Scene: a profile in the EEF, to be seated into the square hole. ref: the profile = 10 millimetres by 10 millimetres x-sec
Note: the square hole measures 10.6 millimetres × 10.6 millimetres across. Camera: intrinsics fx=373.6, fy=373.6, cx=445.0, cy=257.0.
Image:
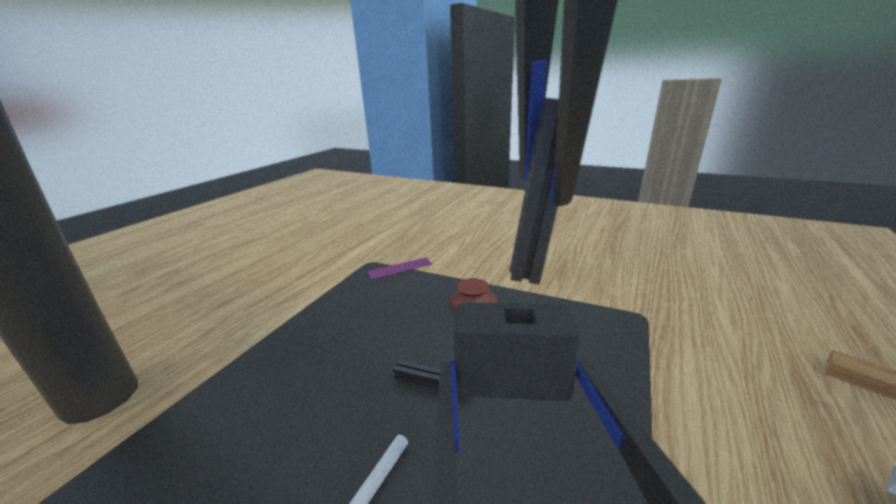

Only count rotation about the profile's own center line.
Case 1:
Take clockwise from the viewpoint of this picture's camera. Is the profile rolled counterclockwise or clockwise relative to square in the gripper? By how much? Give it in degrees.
27° clockwise
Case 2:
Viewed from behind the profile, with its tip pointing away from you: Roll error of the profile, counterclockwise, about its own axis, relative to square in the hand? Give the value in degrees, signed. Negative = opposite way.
-27
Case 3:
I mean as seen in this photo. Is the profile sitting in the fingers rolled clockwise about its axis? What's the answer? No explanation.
yes
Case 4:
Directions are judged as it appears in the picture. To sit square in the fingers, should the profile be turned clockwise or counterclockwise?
counterclockwise
